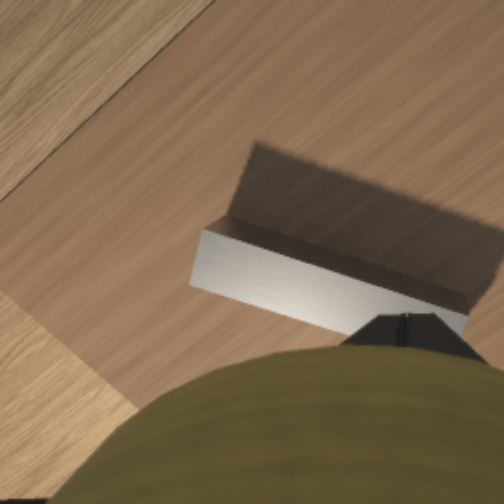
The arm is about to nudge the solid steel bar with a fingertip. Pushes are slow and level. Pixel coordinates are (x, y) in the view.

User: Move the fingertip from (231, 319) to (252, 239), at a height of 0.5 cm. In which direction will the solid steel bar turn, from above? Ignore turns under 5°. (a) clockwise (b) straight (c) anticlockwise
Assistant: a
